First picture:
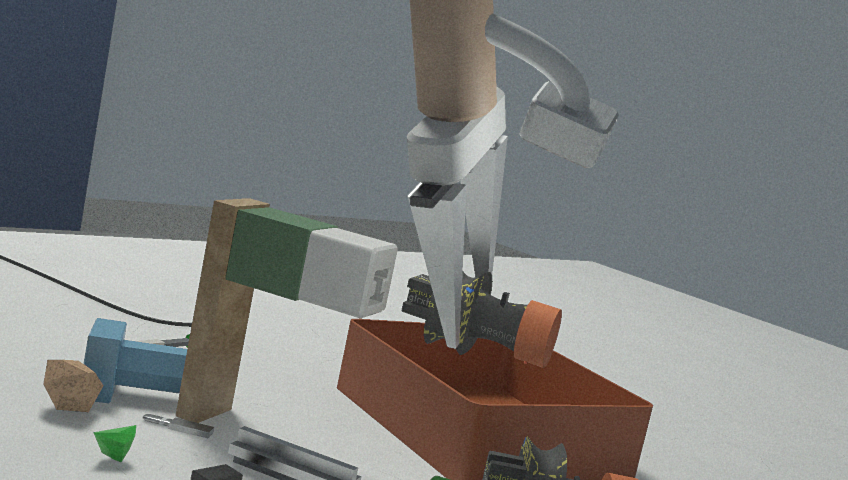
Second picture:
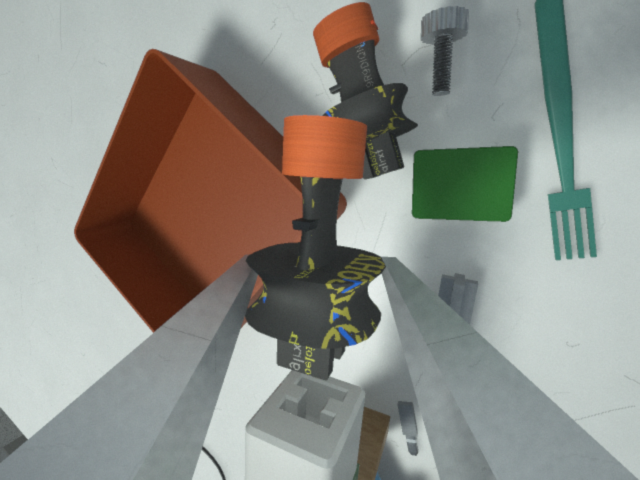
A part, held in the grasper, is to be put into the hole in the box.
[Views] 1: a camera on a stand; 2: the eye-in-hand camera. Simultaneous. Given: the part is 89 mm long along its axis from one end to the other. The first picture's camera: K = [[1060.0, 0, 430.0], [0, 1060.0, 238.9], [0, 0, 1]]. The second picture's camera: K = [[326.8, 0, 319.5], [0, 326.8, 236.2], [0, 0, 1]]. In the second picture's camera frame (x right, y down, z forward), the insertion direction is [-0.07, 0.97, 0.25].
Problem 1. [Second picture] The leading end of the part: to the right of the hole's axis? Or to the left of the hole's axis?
Left
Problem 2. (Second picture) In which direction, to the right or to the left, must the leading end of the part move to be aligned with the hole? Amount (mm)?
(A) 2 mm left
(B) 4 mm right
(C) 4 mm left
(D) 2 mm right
D
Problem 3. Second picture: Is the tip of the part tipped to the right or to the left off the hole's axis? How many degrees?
0°
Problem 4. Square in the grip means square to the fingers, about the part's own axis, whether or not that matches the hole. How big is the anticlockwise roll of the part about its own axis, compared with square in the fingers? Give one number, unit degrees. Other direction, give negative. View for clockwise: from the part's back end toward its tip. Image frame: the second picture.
-22
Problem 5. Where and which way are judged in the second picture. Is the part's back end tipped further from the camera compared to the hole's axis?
Yes
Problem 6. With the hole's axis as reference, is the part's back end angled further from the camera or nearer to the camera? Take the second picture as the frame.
Further
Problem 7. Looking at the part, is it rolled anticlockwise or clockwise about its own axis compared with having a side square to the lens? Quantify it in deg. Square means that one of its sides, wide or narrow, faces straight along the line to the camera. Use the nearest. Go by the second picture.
21° clockwise
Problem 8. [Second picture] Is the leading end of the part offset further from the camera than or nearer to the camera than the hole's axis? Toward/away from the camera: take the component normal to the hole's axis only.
Nearer
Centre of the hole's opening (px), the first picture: [379, 287]
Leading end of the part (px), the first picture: [411, 292]
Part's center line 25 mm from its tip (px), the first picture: [449, 304]
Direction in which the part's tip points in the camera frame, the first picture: [-0.91, -0.28, 0.32]
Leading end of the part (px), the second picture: [312, 359]
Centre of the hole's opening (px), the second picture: [313, 398]
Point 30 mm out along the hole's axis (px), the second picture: [318, 333]
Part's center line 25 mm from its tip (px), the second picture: [315, 299]
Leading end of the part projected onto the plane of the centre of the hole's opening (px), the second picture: [309, 401]
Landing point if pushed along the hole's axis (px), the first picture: [381, 283]
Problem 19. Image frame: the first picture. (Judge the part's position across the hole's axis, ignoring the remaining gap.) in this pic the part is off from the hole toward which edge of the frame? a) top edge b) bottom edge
a
